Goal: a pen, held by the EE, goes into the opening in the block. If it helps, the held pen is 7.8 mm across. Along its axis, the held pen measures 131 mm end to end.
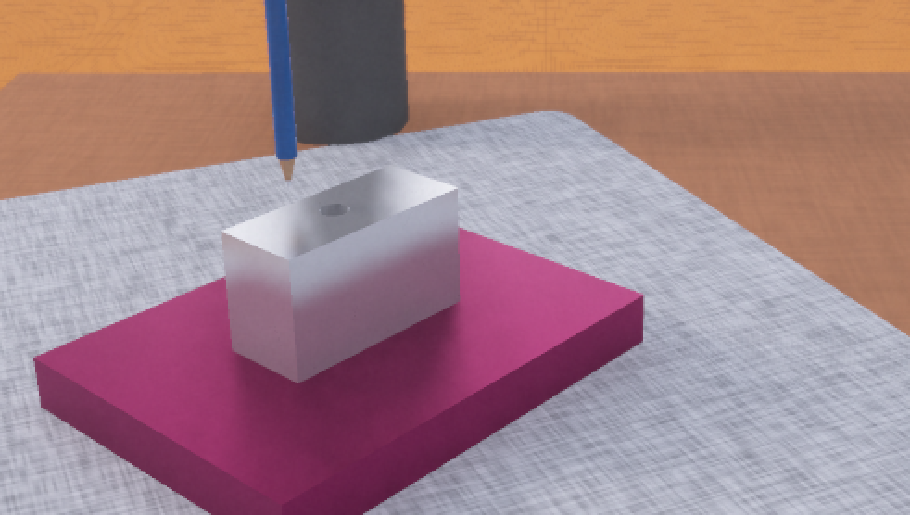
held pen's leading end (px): (288, 187)
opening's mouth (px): (334, 209)
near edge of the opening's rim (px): (334, 215)
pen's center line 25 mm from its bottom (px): (284, 124)
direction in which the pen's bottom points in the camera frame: [0.02, 0.92, 0.39]
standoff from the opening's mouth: 0.006 m
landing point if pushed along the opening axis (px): (290, 203)
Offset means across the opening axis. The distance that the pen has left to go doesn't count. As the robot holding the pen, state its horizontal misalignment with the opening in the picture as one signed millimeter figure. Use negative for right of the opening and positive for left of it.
+16 mm
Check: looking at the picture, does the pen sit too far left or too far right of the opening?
Too far left
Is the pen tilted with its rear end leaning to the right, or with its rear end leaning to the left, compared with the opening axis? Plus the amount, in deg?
0°
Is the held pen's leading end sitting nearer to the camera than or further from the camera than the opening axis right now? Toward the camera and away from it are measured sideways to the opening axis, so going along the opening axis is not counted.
further
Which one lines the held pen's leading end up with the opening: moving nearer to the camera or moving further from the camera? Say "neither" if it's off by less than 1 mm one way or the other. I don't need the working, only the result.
nearer
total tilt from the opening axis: 0°
